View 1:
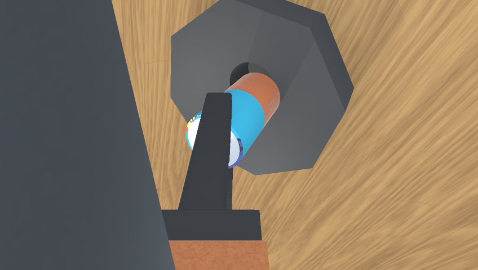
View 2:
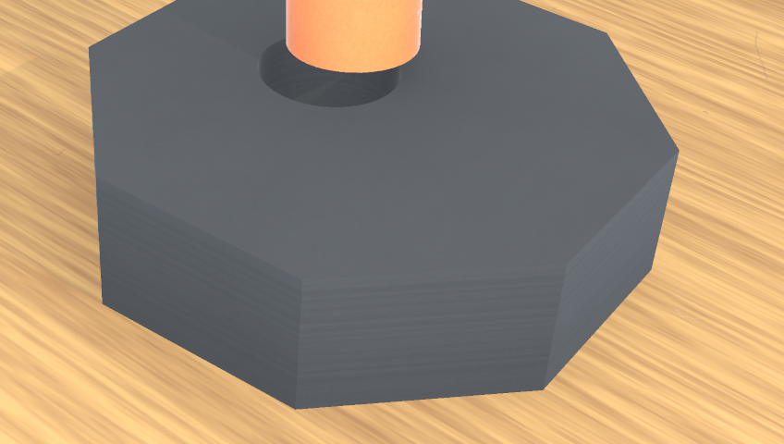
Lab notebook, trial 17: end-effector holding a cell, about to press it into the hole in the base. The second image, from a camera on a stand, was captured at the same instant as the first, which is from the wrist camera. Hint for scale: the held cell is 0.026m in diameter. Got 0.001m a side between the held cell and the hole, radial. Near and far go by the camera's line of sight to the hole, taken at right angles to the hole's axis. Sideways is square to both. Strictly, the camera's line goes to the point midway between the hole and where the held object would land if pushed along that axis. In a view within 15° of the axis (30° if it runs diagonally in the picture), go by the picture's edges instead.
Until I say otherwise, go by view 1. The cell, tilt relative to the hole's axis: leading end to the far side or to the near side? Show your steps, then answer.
If it were straight, the cell would be seen about 36° from end-on
It's seen about 31° from end-on
Its tail end leans 36 - 31 = 5° to the near side, so its leading end points to the far side
So: Far side
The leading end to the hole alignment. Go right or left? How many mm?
Left, 5.6 mm
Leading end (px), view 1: (257, 95)
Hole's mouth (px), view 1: (251, 86)
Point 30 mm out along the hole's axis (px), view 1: (224, 112)
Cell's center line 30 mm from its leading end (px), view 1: (234, 120)
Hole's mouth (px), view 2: (329, 68)
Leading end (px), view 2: (353, 44)
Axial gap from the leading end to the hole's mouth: 3.5 mm
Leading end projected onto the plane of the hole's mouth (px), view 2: (351, 59)
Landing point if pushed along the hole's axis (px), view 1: (259, 92)
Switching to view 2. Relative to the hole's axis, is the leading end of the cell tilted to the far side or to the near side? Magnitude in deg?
Near side, 4°
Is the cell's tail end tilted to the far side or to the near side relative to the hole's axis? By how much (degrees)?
Far side, 4°
